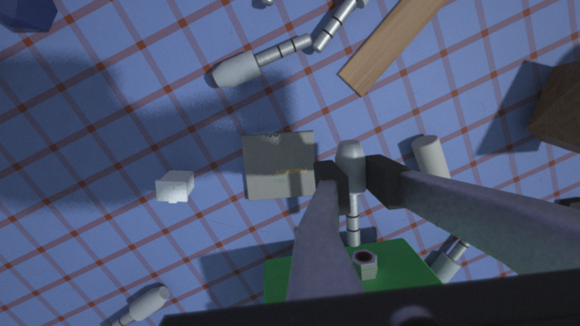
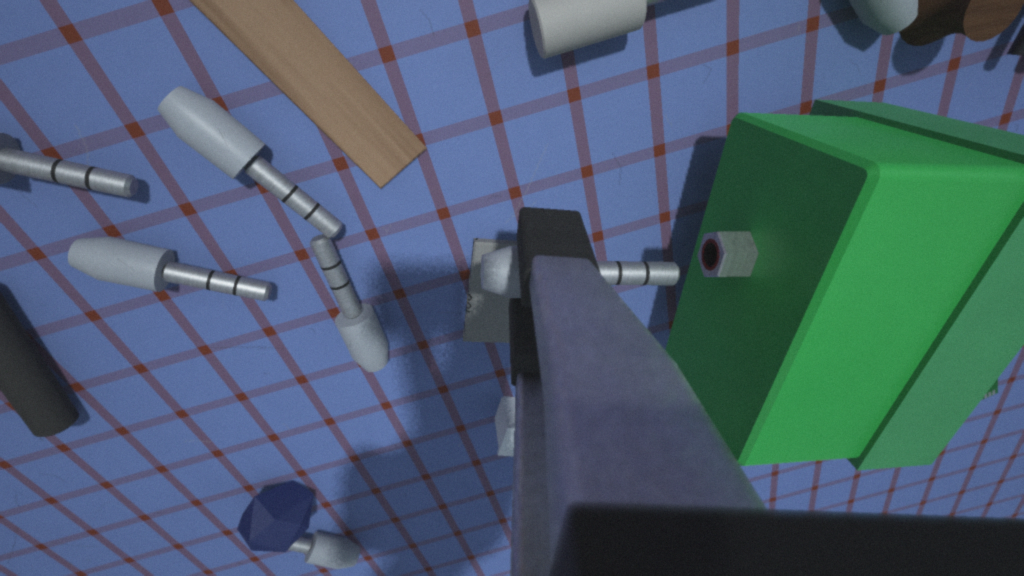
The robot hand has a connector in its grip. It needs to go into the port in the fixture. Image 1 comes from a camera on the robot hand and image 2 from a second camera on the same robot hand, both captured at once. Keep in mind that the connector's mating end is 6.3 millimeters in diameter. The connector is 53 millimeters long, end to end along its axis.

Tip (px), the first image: (353, 244)
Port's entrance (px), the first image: (363, 256)
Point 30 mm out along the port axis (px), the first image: (360, 204)
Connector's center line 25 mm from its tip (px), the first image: (351, 198)
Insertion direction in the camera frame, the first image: [0.13, 0.94, 0.30]
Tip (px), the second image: (675, 273)
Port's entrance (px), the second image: (710, 254)
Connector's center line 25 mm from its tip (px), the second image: (586, 272)
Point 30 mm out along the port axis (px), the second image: (603, 255)
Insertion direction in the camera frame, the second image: [0.99, -0.01, 0.14]
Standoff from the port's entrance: 9 mm
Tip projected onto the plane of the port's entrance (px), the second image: (707, 273)
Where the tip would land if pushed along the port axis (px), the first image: (354, 259)
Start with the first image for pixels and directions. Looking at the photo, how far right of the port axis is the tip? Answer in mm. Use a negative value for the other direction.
-4
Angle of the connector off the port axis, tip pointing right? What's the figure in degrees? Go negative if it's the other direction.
-1
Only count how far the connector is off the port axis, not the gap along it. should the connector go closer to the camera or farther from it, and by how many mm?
farther from the camera, 3 mm
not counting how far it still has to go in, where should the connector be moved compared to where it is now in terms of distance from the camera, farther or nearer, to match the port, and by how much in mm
farther, 3 mm
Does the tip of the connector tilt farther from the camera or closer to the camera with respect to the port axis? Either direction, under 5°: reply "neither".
neither
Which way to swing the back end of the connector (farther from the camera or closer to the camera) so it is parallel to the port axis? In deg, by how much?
0°
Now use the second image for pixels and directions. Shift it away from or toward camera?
Toward
